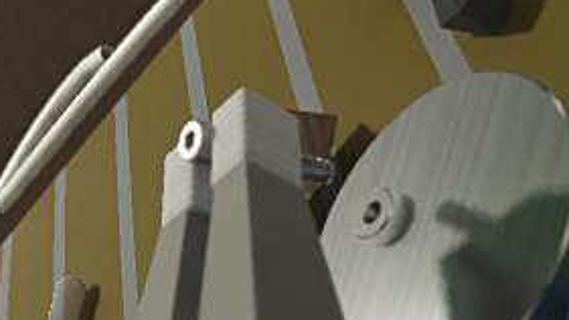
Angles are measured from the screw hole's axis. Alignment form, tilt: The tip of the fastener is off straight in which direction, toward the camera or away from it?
The tip is off straight by 8° away from the camera.
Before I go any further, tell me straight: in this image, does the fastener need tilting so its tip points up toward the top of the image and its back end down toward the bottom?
No
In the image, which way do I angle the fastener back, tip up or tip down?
Tip down
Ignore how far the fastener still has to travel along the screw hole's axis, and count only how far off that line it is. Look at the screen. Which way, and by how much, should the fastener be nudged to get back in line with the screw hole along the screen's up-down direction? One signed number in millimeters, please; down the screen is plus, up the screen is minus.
+1.9 mm
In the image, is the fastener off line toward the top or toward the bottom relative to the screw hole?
Toward the top
